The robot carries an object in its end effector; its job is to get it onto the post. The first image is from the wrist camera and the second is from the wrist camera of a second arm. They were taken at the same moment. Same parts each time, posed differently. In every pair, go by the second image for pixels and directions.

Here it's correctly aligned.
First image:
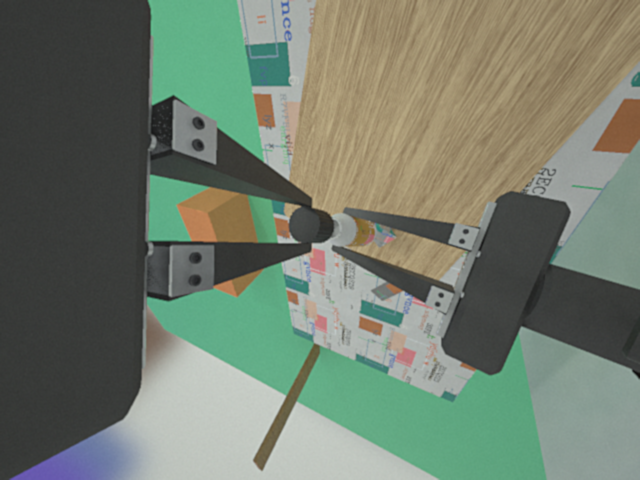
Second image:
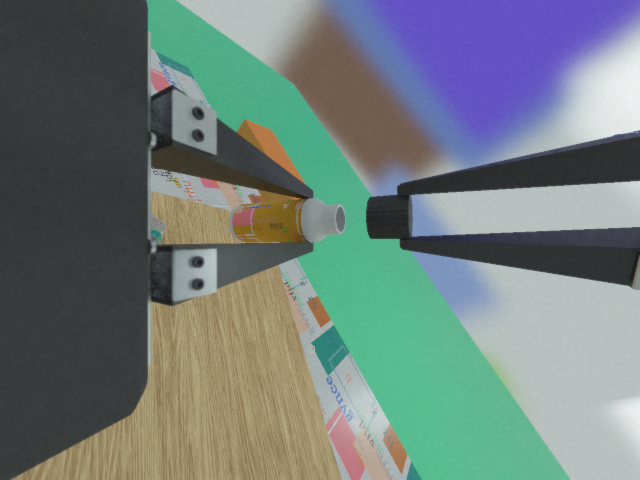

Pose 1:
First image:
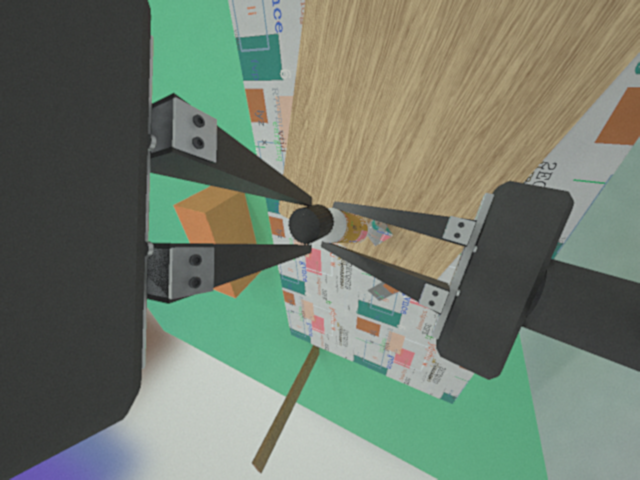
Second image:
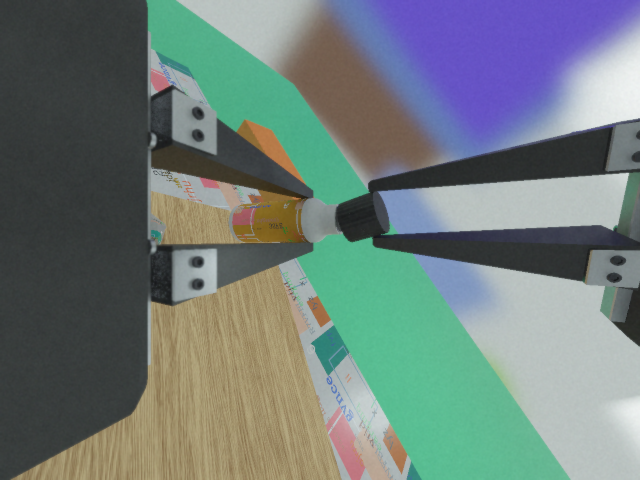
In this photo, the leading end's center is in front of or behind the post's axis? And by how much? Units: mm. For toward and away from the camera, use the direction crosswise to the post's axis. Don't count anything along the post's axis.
In front, 2.9 mm
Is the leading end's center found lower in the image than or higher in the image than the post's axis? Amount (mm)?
Lower, 2.5 mm
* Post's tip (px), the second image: (340, 219)

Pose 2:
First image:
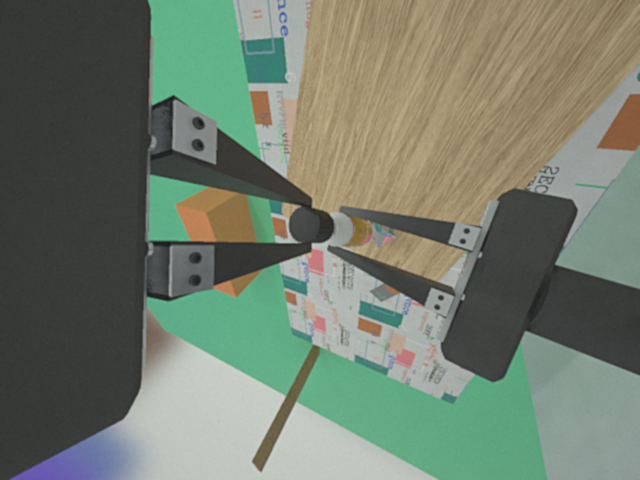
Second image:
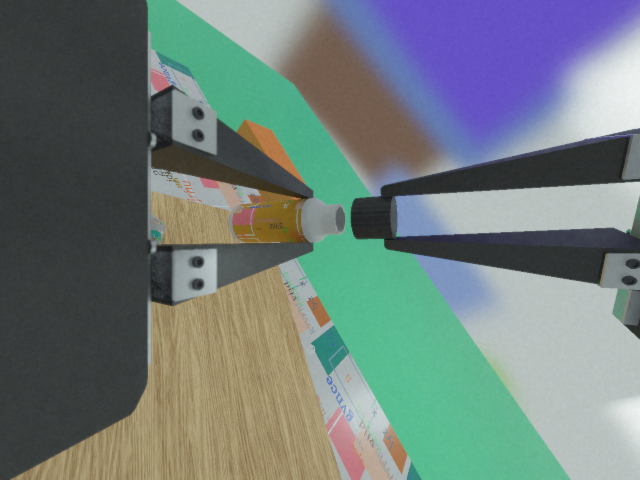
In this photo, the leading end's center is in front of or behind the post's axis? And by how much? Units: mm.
Behind, 0.2 mm
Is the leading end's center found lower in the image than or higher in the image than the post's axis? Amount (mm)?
Lower, 0.1 mm
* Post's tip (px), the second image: (340, 219)

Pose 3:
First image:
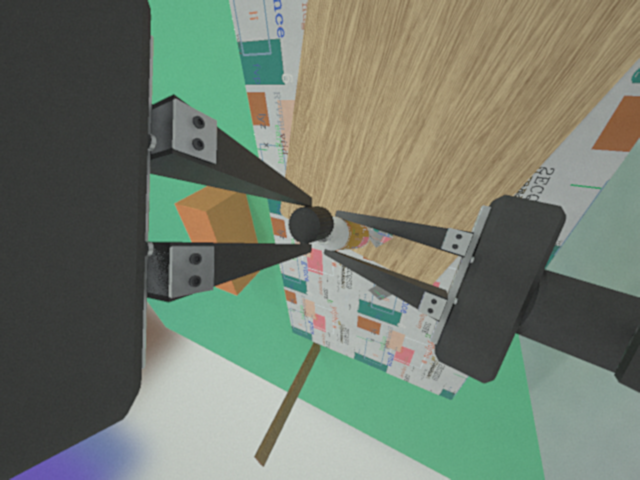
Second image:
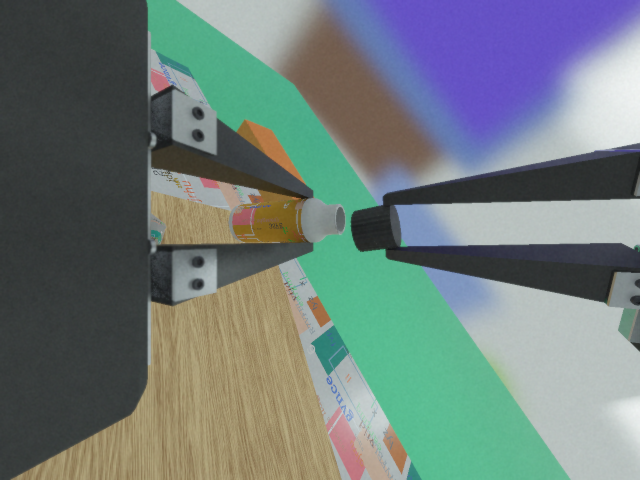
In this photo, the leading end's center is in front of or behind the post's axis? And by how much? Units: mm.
In front, 2.4 mm
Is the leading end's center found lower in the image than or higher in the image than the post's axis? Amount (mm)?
Lower, 8.8 mm
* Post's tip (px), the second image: (340, 219)

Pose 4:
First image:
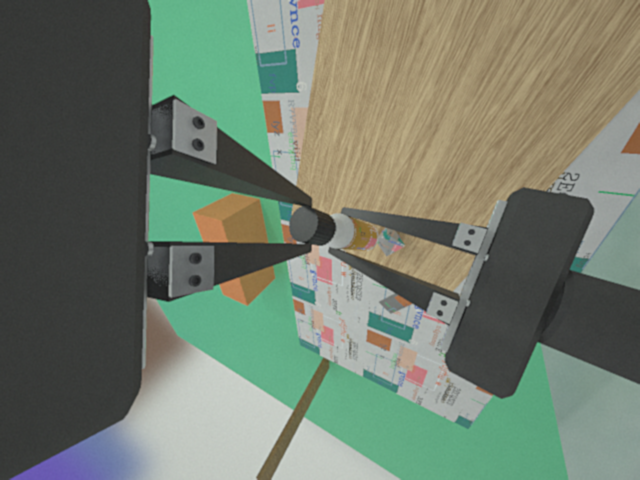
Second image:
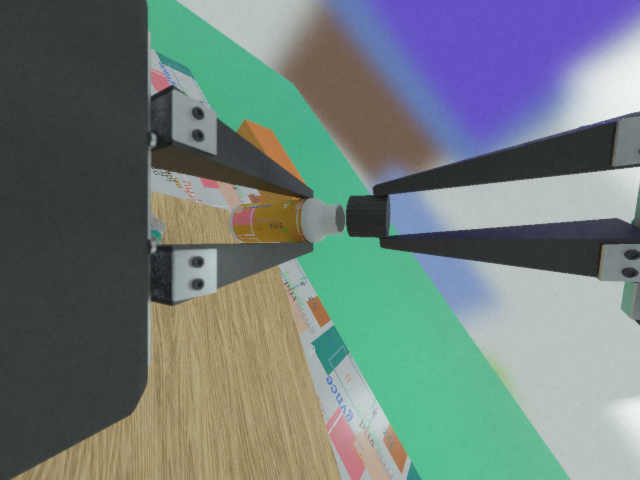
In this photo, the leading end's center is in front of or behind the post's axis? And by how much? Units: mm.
In front, 1.1 mm
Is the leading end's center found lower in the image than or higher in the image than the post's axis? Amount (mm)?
Higher, 1.7 mm
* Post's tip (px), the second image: (340, 219)
